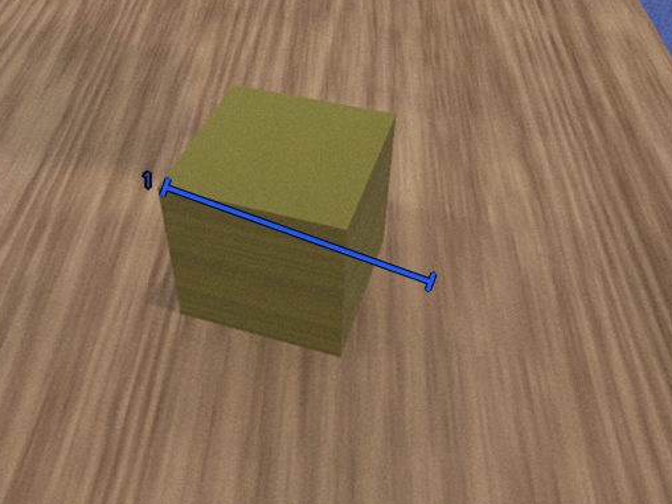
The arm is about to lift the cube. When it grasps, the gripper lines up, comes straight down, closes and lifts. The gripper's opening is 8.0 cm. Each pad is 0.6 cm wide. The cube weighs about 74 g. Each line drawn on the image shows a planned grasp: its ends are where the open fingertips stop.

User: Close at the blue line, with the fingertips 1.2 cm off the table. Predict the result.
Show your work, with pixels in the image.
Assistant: Open fingertips: [165, 187] and [430, 281]
Way in: clear.
The fingers overlap it by 3.1 cm from their tips.
Width at the pads: 4.4 cm
Once gripped, the pads press on it about 10° from head-on.
Weight: about 74 g
Center of mass: [285, 217], 0.5 cm horizontally from the middle of where it's gripped
The pads can hold that.
Answer: It's held firmly, and lifts cleanly.
